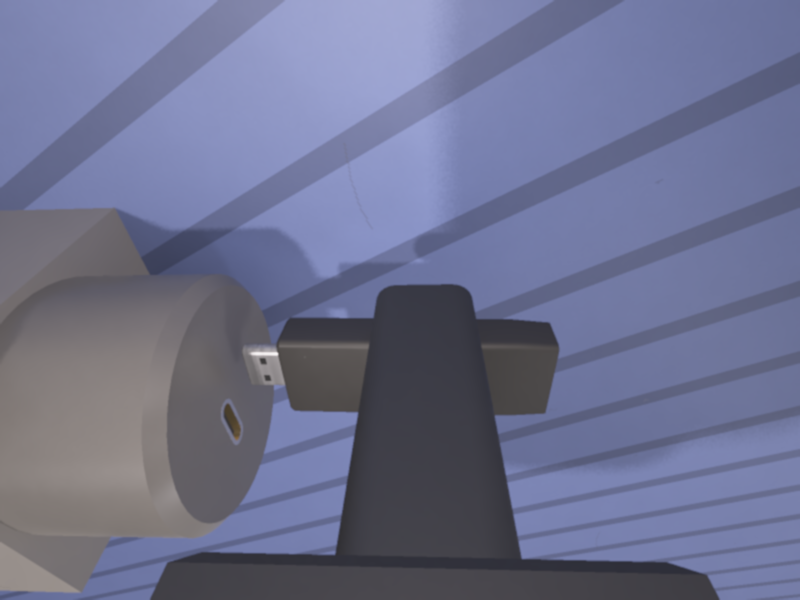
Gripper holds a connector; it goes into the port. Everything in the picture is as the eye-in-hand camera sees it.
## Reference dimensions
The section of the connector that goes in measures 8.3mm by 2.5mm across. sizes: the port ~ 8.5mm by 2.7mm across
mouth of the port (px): (232, 422)
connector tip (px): (248, 364)
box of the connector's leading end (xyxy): [241, 343, 255, 384]
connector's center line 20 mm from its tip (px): (367, 366)
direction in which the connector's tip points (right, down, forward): [-1.00, 0.00, 0.06]
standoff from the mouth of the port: 2.8 mm
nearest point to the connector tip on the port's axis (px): (248, 422)
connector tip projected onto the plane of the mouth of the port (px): (232, 364)
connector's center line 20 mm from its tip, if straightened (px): (367, 363)

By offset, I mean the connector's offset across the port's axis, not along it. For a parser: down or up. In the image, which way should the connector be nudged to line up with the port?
down

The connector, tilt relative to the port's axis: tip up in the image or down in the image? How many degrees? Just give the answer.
1° up

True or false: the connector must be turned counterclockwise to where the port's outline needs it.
True
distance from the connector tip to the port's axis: 9.6 mm
